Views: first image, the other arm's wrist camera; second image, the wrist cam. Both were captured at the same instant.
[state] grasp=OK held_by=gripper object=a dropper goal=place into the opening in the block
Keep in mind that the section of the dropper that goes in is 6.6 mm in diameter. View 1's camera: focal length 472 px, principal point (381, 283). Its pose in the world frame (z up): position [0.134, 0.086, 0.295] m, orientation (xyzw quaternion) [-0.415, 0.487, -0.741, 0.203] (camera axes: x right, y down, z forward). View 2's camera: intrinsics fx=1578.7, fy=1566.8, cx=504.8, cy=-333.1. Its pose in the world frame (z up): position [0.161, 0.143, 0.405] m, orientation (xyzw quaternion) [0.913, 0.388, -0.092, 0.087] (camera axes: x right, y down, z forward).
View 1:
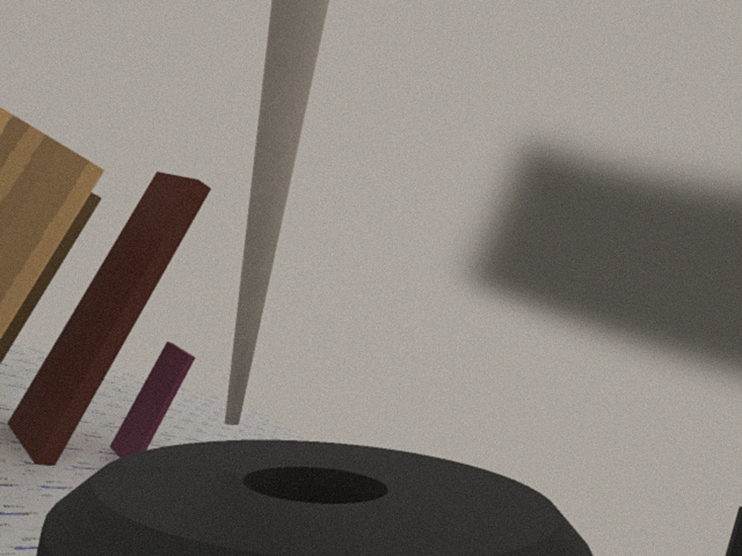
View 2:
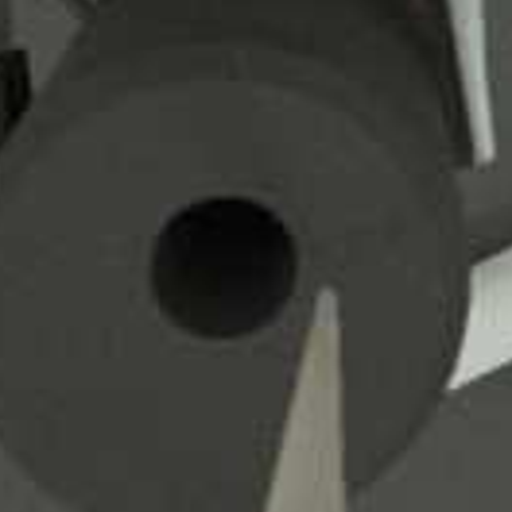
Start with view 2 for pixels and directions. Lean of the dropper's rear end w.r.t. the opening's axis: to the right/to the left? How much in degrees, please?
left, 1.7°

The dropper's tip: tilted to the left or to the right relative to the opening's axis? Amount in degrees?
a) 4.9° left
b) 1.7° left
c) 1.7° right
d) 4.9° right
c

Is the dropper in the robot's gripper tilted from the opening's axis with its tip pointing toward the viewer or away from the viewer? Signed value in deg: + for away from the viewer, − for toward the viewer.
1.3

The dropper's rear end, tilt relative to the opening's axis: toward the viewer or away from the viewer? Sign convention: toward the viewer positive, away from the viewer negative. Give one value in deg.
1.3

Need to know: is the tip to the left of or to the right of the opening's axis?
right

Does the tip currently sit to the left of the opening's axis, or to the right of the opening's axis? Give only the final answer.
right
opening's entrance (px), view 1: (316, 482)
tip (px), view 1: (231, 423)
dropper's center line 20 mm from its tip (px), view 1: (264, 219)
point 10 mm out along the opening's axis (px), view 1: (329, 367)
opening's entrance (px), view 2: (223, 267)
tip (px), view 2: (327, 296)
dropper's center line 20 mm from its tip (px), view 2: (315, 412)
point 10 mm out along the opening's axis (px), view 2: (213, 320)
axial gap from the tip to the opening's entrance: 0.40 cm
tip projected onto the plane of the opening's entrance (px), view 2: (328, 276)
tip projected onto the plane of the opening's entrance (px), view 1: (225, 468)

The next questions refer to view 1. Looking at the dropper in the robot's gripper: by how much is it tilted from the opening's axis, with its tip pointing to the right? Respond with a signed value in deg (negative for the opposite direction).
-1.0
